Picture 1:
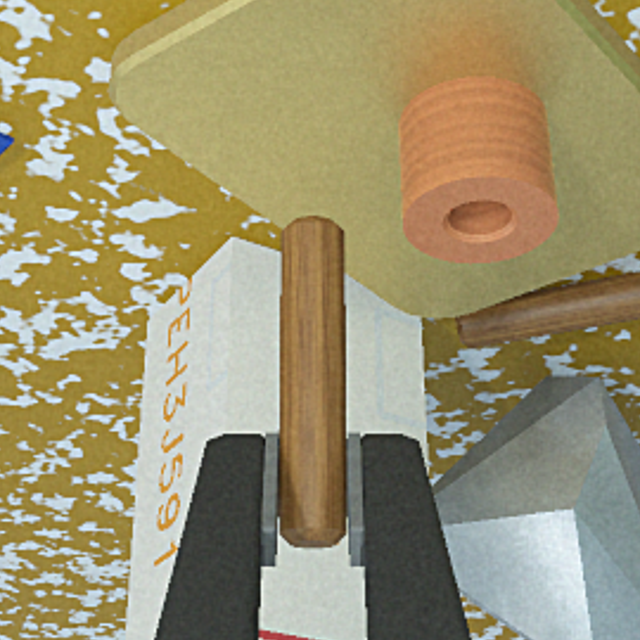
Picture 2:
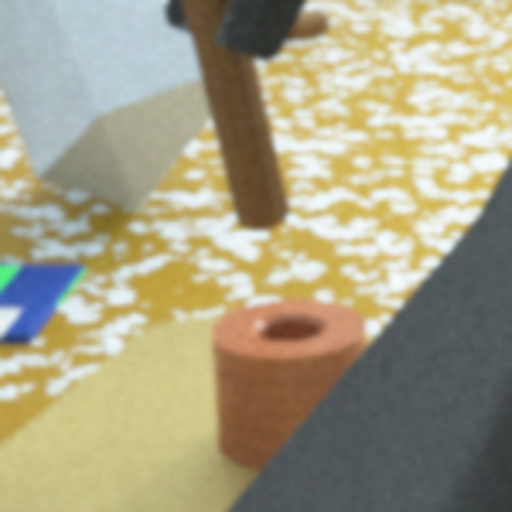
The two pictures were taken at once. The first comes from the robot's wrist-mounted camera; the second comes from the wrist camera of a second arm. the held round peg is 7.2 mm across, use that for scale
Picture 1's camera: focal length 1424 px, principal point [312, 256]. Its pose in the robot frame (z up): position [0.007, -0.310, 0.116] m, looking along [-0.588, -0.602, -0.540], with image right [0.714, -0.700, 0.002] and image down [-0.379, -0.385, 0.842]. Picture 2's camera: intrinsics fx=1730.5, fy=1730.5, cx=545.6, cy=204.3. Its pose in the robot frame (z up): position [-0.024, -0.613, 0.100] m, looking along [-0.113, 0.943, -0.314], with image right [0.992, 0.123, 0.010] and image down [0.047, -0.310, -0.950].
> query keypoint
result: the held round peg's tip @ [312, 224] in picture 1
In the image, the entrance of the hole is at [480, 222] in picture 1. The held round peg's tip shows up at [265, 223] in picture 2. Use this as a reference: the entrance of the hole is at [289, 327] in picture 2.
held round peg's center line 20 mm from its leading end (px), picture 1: [312, 397]
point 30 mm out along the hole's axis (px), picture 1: [498, 452]
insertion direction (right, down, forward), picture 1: [0.00, -0.84, 0.54]
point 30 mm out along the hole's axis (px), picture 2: [279, 85]
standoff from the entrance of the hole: 6 mm
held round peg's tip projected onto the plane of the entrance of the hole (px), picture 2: [267, 266]
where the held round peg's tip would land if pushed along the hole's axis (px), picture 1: [312, 180]

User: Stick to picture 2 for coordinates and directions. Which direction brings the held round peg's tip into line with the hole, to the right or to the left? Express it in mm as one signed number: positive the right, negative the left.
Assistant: 2

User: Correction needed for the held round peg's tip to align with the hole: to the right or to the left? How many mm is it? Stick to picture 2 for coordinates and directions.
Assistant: 2 mm right

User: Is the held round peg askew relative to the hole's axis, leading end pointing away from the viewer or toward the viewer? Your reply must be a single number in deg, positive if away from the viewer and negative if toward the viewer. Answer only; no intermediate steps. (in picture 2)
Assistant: 6

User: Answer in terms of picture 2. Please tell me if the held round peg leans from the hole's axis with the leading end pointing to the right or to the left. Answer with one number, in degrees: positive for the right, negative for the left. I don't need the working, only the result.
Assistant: 10

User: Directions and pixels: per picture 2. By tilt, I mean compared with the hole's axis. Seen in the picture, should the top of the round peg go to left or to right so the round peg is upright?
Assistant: right

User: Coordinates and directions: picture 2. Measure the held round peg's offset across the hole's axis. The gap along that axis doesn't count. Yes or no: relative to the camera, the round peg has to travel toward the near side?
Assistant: Yes

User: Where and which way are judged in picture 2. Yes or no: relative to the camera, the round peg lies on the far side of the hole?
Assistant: Yes

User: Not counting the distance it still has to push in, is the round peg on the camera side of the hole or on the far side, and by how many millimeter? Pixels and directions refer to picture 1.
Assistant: On the camera side, 10 mm.
